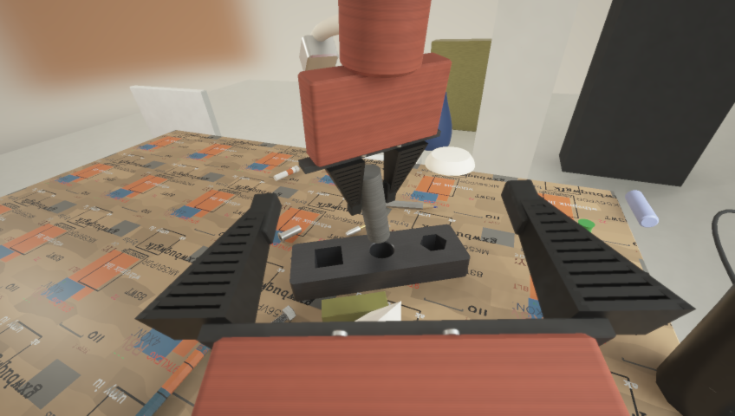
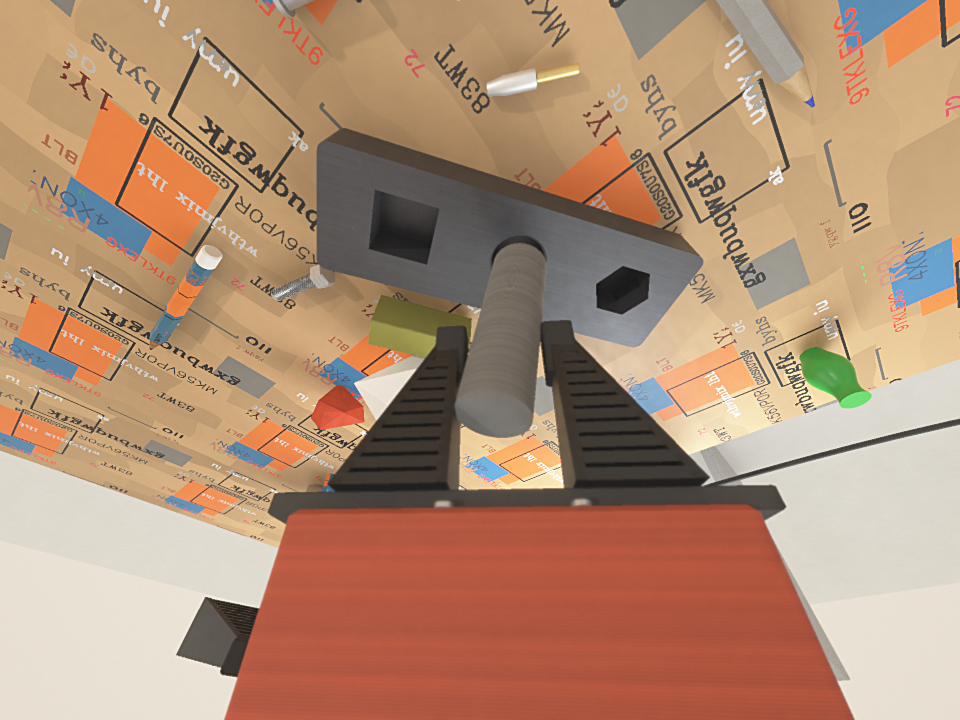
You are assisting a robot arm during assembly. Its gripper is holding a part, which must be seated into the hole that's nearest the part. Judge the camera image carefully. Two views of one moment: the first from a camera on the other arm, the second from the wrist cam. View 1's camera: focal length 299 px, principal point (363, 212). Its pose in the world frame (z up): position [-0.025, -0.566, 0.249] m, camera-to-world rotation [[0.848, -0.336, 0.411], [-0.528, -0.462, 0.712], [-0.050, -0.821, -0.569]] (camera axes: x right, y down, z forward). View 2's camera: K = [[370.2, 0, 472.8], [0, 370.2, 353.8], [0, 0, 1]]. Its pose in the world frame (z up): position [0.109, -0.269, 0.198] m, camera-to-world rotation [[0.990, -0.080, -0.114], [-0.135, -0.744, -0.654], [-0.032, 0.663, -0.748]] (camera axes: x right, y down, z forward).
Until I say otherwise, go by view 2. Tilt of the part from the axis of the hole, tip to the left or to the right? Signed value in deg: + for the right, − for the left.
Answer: 9
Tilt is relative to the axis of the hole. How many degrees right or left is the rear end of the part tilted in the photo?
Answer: 9° left.
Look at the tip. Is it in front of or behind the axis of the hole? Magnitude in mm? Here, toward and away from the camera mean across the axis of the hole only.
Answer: 6.0 mm in front
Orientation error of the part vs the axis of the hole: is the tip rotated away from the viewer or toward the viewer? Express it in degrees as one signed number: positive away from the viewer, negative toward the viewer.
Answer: -3
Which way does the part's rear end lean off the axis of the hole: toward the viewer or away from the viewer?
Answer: Away
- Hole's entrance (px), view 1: (381, 249)
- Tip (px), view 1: (378, 234)
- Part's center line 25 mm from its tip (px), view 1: (375, 218)
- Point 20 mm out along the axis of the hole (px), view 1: (381, 235)
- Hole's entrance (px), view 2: (517, 262)
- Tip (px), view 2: (519, 267)
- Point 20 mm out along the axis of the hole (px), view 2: (520, 282)
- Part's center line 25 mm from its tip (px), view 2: (513, 300)
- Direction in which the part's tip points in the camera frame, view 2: [0.18, -0.71, 0.68]
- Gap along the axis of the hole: 16.5 mm
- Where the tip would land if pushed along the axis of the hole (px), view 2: (517, 251)
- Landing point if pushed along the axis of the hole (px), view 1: (378, 246)
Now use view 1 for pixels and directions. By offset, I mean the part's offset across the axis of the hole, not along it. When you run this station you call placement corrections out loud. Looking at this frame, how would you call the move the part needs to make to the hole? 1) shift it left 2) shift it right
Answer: 2
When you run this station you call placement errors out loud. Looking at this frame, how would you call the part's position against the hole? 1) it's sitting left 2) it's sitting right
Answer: 1
